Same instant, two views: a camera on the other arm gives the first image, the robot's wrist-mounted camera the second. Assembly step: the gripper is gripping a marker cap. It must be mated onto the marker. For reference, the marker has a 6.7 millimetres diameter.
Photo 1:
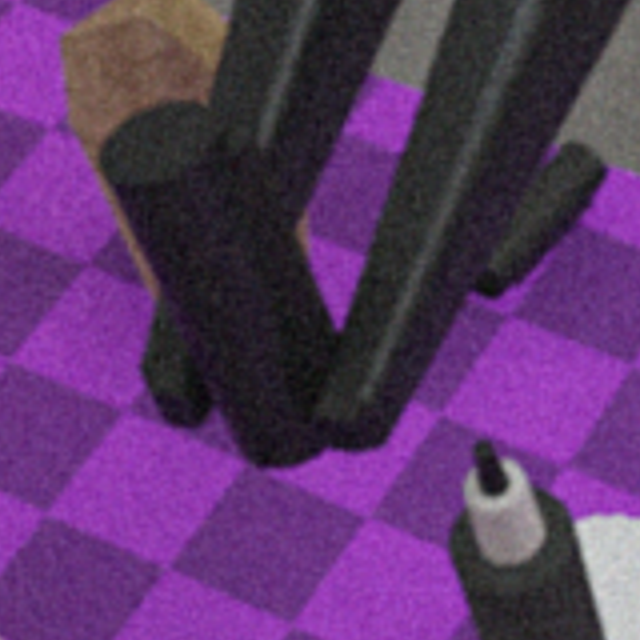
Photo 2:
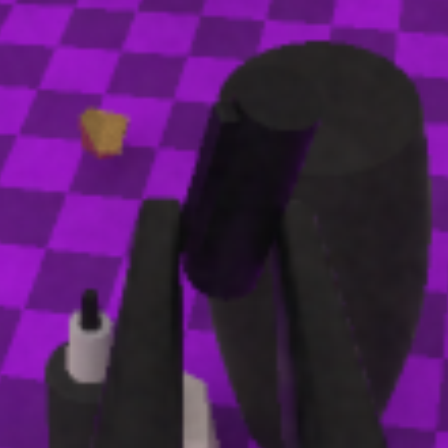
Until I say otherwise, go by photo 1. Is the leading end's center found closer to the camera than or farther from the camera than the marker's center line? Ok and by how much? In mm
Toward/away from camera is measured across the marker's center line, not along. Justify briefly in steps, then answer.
Photo 1: leading end at (292, 431), marker at (482, 448)
Photo 2: leading end at (220, 269), marker at (89, 293)
Let g be the gap along the axis, d the offset away from photo 1's camera, and s the offset to the right in photo 1
s ≈ -16.5 mm
In photo 1 it looks 7.1 mm out along the axis: 0.6 g + 0.8 d + 0.05 s = 7.1
In photo 2 it looks 3.2 mm out along the axis: 0.71 g - 0.6 d - 0.38 s = 3.2
Solving: g = 2.5 mm, d = 8.0 mm
Answer: farther, 8.0 mm
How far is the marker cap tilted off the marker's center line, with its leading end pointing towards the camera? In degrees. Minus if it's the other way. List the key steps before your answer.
If it were straight, the marker cap would be seen about 39° from end-on
It's seen about 50° from end-on
Its back end leans 50 - 39 = 11° farther from the camera, so its leading end points closer to the camera
Answer: +11
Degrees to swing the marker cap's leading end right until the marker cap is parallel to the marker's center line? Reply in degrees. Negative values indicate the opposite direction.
-1
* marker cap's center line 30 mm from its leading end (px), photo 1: (176, 181)
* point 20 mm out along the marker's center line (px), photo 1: (440, 316)
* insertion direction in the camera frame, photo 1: [0.16, 0.42, 0.89]
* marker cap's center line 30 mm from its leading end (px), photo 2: (271, 121)
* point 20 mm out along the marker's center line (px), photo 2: (89, 183)
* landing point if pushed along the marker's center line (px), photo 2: (219, 282)
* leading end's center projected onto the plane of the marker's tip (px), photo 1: (299, 446)
